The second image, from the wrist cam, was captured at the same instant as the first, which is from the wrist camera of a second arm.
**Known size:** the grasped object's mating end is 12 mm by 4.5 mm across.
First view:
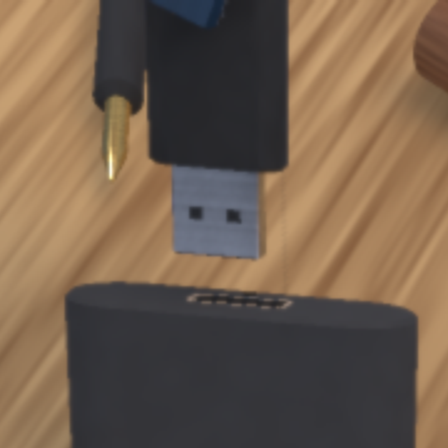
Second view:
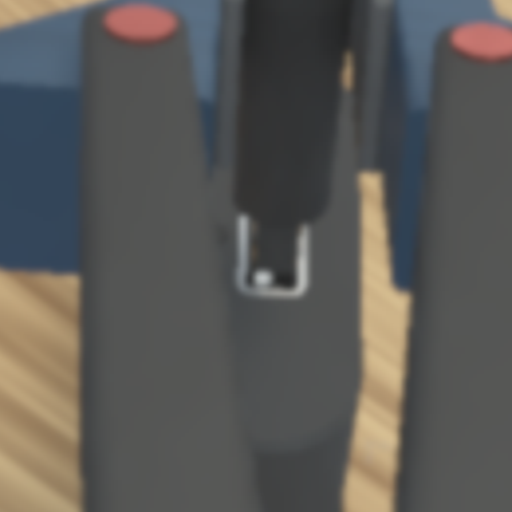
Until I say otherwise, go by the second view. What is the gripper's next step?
Move the grasped object 3 mm further from the camera. Then slide it straight in.
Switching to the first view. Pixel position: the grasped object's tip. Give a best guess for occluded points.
(219,254)
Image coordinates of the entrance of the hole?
(239,301)
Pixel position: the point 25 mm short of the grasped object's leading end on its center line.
(217,67)
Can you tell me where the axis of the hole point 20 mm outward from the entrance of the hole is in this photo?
(238,154)
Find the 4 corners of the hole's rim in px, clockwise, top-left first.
(189,300), (200,294), (289,301), (280,307)
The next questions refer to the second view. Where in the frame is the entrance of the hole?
(272,237)
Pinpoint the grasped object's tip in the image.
(275,224)
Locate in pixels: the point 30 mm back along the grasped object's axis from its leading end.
(292,22)
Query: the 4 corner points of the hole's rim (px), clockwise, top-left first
(248,186), (299,188), (298,291), (244,288)
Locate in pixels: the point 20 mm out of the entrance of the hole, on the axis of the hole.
(283,115)
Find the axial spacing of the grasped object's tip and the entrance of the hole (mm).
6 mm
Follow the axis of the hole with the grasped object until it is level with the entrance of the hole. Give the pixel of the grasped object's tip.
(272,260)
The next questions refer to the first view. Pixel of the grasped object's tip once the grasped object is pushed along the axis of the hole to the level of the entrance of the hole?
(220,299)
